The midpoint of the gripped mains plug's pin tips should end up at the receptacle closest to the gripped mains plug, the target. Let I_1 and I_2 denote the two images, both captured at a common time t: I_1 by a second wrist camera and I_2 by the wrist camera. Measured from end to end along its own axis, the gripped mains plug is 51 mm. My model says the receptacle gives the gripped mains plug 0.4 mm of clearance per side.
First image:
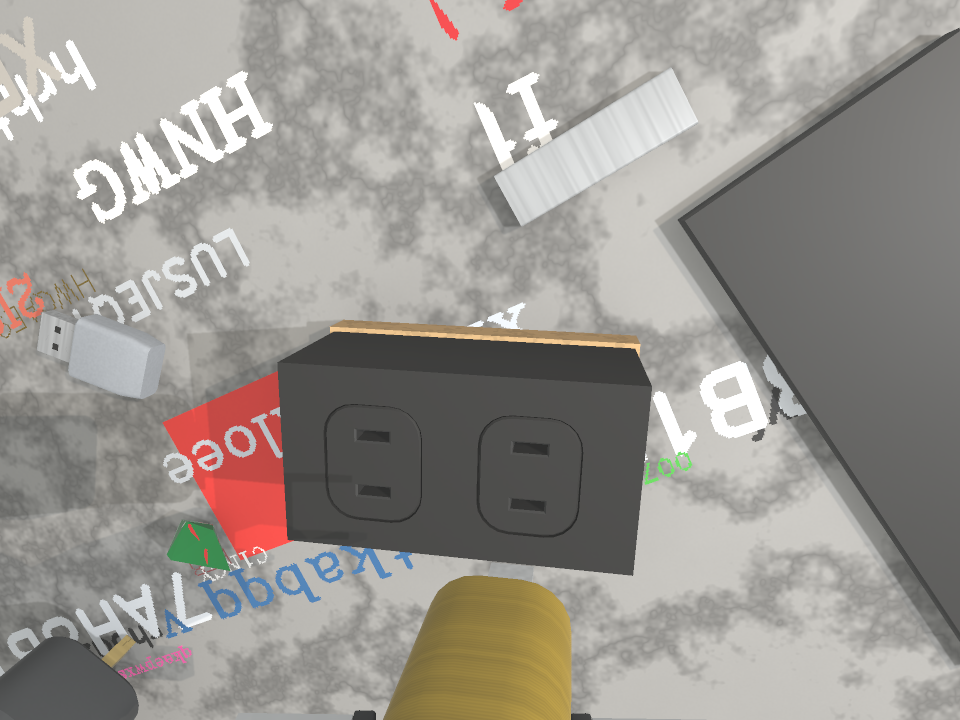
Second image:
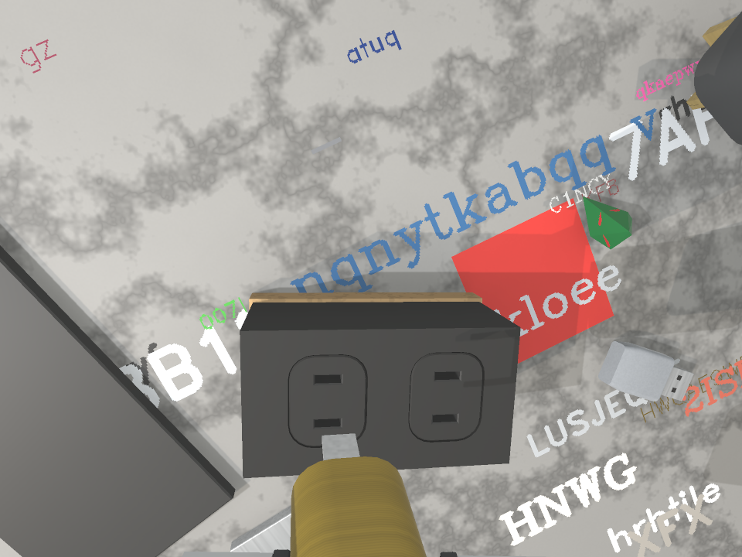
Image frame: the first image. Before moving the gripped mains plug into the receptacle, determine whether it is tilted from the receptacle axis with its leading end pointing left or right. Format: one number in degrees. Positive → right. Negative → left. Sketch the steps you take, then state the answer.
Leading end at [511, 607]
20 mm back along its center line: [494, 700]
If it were straight, that would be at [495, 713]
The difference has a component of 3.0 px left
At about 8.49 px/mm, that's 3.0 / 8.49 = 0.4 mm
Its tail end leans asin(0.4 / 20) = 1° that way, so its leading end points right
Answer: 1
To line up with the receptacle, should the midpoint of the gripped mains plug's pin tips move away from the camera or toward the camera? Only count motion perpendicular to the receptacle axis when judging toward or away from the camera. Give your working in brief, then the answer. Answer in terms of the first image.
The first image: leading end at [511, 607], receptacle at [528, 477]
The second image: leading end at [338, 465], receptacle at [328, 401]
Let g be the gap along the axis, d the offset away from the first image's camera, and s the offset to the right in the first image
s ≈ 0.3 mm
In the first image it looks 19.3 mm out along the axis: 0.43 g + 0.9 d = 19.3
In the second image it looks 12.1 mm out along the axis: 0.42 g - 0.89 d - 0.19 s = 12.1
Solving: g = 37.0 mm, d = 3.8 mm
Answer: Toward
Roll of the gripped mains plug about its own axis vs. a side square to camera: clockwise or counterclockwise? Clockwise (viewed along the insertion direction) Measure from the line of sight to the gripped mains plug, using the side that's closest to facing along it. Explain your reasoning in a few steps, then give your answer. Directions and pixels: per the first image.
Across its leading end, its midline runs from [490, 605] to [532, 609]
Square to the camera, that would run from [490, 602] to [531, 611]
So it's rolled about 7° counterclockwise
Answer: Counterclockwise
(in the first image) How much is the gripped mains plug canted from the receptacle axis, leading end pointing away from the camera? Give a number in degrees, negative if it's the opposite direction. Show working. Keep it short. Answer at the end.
If it were straight, the gripped mains plug would be seen about 36° from end-on
It's seen about 32° from end-on
Its tail end leans 36 - 32 = 4° toward the camera, so its leading end points away from the camera
Answer: 4
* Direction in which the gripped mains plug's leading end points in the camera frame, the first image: [0.15, -0.16, 0.98]
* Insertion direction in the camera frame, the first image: [0.14, -0.24, 0.96]
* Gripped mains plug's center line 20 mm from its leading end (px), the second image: [348, 548]
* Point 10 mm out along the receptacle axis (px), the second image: [330, 418]
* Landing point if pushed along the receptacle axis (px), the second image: [328, 388]
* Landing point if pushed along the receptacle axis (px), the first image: [527, 494]
